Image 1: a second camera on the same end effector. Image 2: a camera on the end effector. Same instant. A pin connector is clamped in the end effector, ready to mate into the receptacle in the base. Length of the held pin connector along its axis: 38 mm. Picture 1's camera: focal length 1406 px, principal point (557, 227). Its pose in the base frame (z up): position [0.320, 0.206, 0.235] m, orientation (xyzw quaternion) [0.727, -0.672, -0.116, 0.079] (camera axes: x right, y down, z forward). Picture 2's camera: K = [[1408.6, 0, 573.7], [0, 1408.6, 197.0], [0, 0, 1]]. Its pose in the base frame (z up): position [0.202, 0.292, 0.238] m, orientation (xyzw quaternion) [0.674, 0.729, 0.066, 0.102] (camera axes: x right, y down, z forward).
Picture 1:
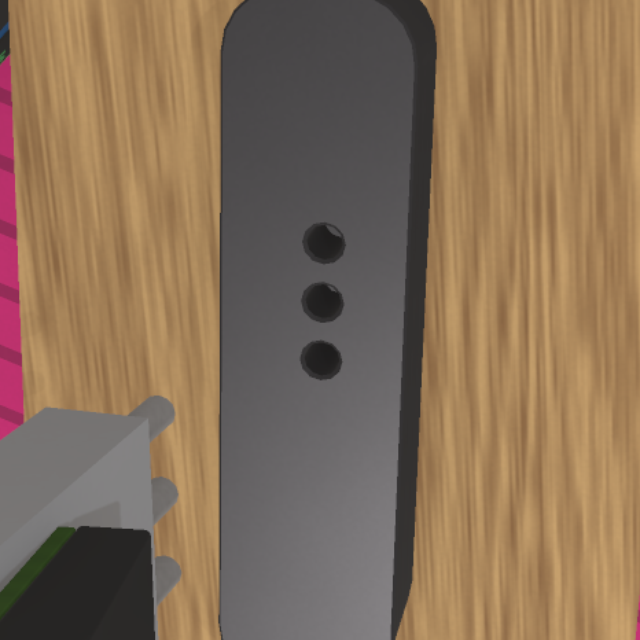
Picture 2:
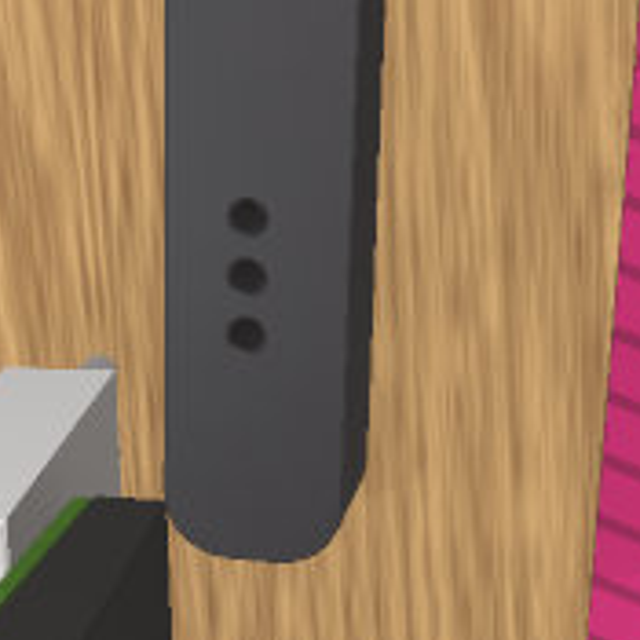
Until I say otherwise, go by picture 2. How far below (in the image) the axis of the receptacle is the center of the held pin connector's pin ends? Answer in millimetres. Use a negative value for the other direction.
0.2

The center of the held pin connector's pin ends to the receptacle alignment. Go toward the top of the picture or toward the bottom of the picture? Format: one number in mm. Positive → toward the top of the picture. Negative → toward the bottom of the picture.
0.2

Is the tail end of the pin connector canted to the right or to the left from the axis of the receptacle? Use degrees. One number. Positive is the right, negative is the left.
6

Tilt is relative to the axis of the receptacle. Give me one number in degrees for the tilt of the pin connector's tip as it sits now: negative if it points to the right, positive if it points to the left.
+6°

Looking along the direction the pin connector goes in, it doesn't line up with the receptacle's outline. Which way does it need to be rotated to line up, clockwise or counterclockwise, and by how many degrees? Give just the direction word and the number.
clockwise 2

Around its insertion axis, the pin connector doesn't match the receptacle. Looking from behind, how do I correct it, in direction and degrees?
Clockwise by 2°

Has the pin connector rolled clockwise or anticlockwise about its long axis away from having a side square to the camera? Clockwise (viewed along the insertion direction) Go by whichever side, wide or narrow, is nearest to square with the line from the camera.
anticlockwise

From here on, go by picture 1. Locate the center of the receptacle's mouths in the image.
(322, 302)

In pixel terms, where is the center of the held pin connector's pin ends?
(162, 492)

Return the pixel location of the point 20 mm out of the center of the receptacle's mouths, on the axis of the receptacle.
(283, 358)

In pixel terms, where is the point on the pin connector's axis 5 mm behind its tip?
(137, 517)

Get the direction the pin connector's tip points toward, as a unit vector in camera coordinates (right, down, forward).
[0.17, -0.26, 0.95]

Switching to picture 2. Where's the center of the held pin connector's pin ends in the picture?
(103, 452)

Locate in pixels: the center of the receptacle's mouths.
(246, 278)

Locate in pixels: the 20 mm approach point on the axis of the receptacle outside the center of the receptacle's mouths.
(197, 327)

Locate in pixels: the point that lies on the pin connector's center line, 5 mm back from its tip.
(88, 476)

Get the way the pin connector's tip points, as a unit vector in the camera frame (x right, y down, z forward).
[-0.05, -0.24, 0.97]

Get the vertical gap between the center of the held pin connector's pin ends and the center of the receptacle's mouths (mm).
54.8

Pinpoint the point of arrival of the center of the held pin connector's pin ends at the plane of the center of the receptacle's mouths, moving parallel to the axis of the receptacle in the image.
(266, 279)

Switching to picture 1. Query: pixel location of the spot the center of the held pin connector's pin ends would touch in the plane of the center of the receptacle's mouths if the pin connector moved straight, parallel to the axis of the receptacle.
(303, 300)
